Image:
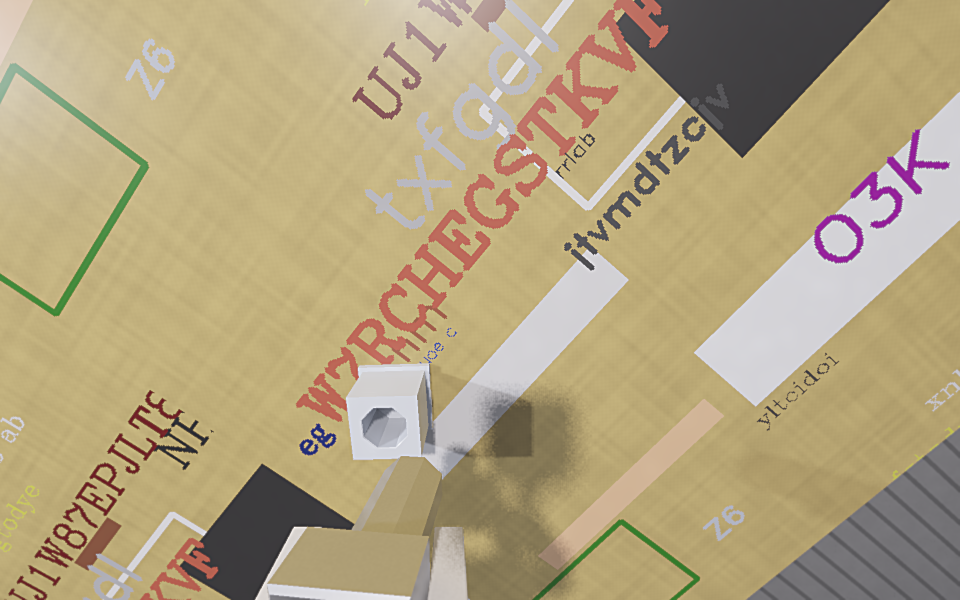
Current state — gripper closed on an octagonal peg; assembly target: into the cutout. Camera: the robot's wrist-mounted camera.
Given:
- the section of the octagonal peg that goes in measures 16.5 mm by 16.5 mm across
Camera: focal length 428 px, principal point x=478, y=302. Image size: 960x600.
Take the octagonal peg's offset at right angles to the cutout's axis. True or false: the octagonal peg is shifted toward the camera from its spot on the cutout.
True
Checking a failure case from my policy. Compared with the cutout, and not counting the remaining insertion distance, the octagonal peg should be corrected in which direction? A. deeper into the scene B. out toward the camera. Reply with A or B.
A
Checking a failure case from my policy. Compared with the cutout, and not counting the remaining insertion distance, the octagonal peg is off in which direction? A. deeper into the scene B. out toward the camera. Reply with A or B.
B
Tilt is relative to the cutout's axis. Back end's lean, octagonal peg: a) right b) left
b
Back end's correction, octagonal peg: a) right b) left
a
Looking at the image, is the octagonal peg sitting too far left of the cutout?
No
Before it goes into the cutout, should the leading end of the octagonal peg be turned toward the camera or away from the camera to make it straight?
toward
